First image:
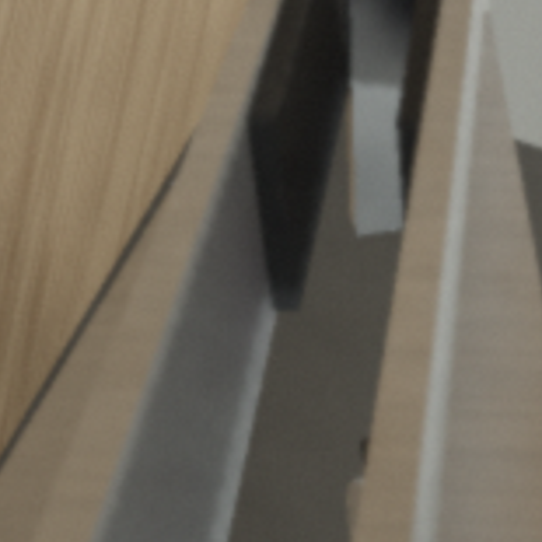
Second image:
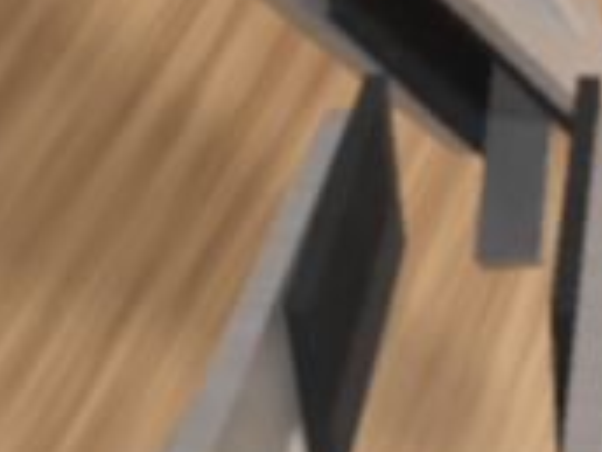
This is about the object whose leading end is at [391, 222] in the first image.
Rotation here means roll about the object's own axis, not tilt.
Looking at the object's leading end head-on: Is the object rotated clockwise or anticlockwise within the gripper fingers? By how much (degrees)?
18° clockwise
